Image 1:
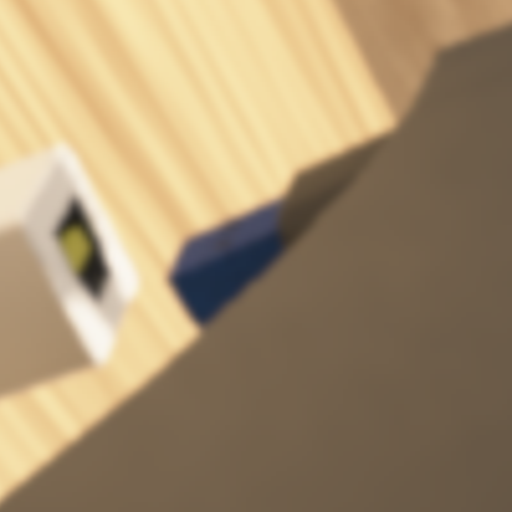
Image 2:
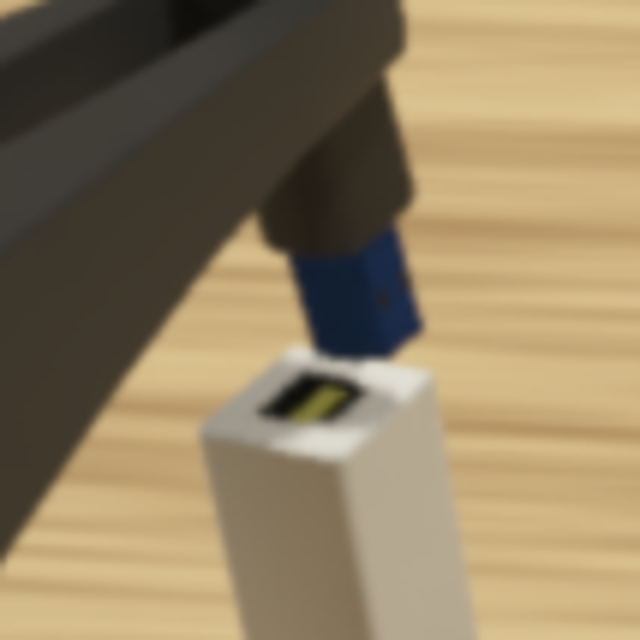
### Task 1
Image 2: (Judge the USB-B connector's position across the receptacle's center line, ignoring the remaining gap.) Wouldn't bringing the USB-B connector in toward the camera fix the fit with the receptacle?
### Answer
No
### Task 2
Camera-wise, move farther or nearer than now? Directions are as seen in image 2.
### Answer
Farther
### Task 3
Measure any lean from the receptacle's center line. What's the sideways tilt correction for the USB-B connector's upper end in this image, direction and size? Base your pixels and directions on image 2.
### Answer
Right, 4°
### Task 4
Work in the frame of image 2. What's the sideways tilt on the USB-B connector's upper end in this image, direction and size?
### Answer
Left, 4°
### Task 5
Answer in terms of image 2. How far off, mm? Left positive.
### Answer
-6.0 mm
